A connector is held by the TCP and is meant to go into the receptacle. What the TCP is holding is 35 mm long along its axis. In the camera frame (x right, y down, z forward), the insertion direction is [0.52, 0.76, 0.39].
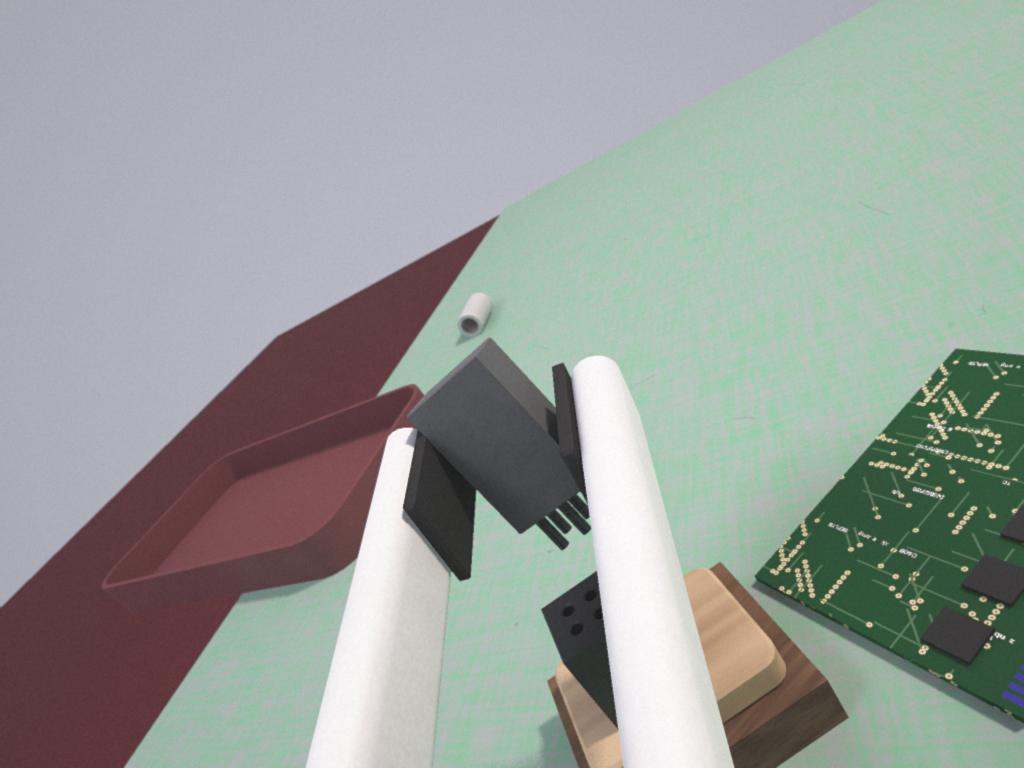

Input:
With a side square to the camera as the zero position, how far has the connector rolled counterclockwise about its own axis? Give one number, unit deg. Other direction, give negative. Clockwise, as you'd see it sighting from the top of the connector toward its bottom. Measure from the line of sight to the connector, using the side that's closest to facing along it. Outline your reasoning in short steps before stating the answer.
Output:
Across its bottom, its midline runs from [563, 540] to [613, 504]
Square to the camera, that would run from [564, 546] to [611, 499]
So it's rolled about 24° clockwise
=> -24
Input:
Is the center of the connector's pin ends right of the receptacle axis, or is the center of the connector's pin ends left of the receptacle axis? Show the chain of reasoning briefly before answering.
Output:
Bottom at [588, 522], receptacle at [594, 603]
Gap along the axis ≈ 15.7 mm
Pushed straight in, it lands at [628, 580]
Its miss has a component of 40.9 px right
Scale that way ≈ 5.46 px/mm
Offset = 40.9 / 5.46 = 7.5 mm
=> Right
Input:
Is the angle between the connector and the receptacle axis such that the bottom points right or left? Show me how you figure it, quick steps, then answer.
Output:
Bottom at [588, 522]
30 mm back along its center line: [470, 398]
If it were straight, that would be at [496, 392]
The difference has a component of 23.9 px left
At about 6.19 px/mm, that's 23.9 / 6.19 = 3.9 mm
Its top leans asin(3.9 / 30) = 7° that way, so its bottom points right
=> Right
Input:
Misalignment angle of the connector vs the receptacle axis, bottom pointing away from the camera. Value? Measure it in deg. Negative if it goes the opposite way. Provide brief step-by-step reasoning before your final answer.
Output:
If it were straight, the connector would be seen about 53° from end-on
It's seen about 69° from end-on
Its top leans 69 - 53 = 16° away from the camera, so its bottom points towards the camera
=> -16
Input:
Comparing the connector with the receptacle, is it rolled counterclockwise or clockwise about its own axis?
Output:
Clockwise
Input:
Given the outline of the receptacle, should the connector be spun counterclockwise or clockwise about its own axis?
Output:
Counterclockwise
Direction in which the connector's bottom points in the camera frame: [0.68, 0.72, 0.13]
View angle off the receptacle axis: 48°
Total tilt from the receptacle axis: 18°
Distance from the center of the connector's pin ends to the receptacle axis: 7.5 mm
